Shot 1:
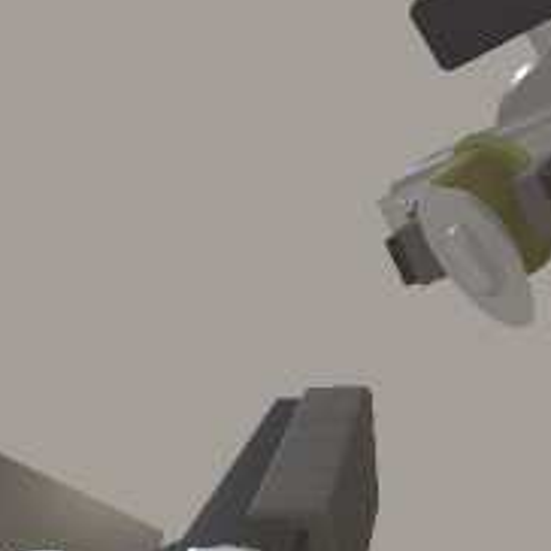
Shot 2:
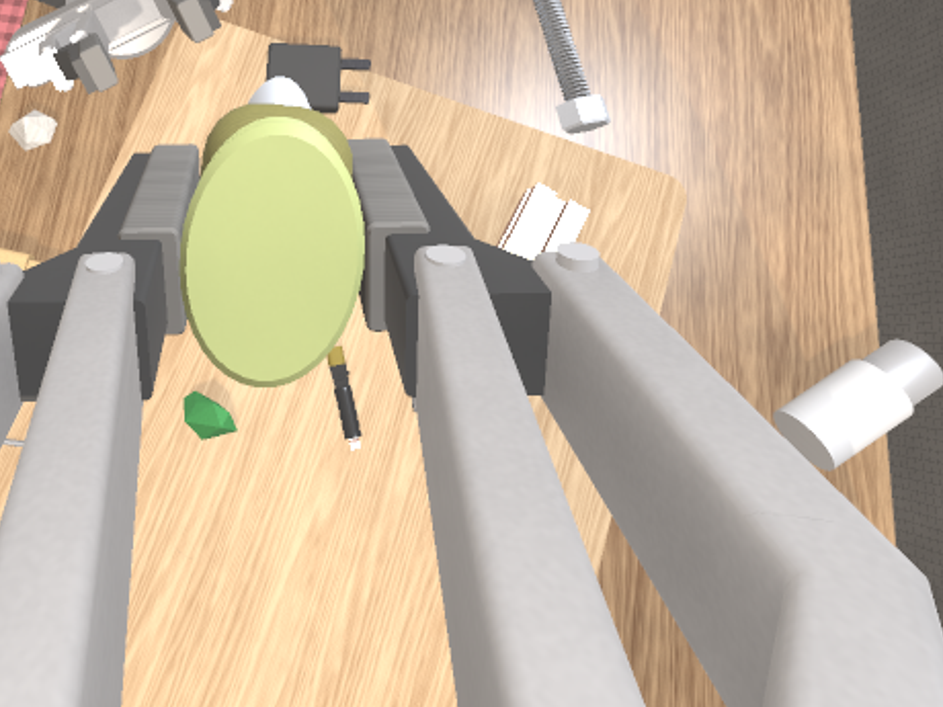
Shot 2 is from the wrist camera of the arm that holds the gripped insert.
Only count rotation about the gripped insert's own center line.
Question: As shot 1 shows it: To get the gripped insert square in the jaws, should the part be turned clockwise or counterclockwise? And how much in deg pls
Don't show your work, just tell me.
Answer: Clockwise, 8.1°

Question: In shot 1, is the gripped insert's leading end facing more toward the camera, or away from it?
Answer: Toward
